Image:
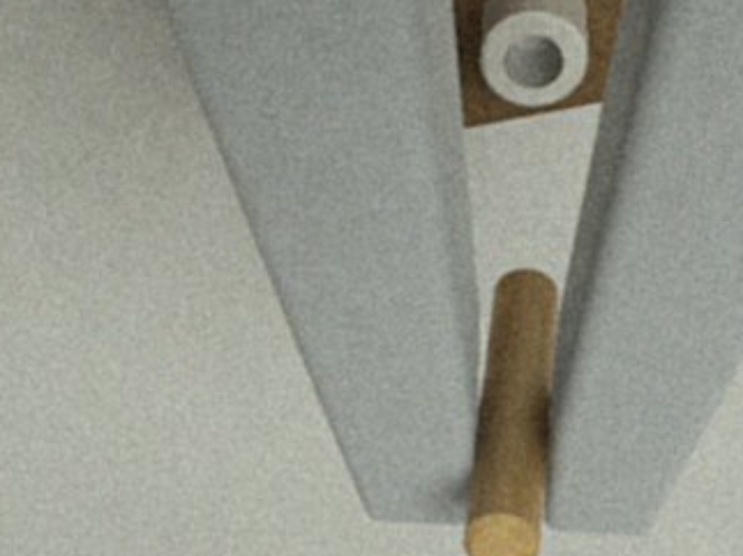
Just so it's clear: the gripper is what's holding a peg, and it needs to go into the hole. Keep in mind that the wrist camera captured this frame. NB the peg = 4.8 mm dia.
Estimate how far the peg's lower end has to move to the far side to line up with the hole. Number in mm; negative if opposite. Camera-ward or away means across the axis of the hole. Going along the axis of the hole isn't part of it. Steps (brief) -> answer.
Tip at [526, 291], hole at [533, 62]
Gap along the axis ≈ 29.5 mm
Pushed straight in, it lands at [530, 80]
Its miss has a component of 18.0 px to the far side
Scale that way ≈ 10.61 px/mm
Offset = 18.0 / 10.61 = 1.7 mm
So: -1.7
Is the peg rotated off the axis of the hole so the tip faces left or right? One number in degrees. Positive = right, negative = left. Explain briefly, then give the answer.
Tip at [526, 291]
20 mm back along its center line: [509, 461]
If it were straight, that would be at [522, 474]
The difference has a component of 13.3 px left
At about 15.22 px/mm, that's 13.3 / 15.22 = 0.9 mm
Its back end leans asin(0.9 / 20) = 3° that way, so its tip points right
So: 3
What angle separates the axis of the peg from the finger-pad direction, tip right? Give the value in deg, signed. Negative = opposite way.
1
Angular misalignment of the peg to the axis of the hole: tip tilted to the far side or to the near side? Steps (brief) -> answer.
If it were straight, the peg would be seen about 37° from end-on
It's seen about 34° from end-on
Its back end leans 37 - 34 = 3° to the near side, so its tip points to the far side
So: far side
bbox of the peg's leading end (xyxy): [501, 270, 551, 312]
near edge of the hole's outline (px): [534, 34]
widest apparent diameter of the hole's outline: 61 px
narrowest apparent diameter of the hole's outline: 54 px
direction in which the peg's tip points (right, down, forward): [0.11, -0.66, 0.74]
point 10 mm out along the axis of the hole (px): [532, 127]
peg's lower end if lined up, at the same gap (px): [529, 272]
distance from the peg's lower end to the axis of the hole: 1.7 mm
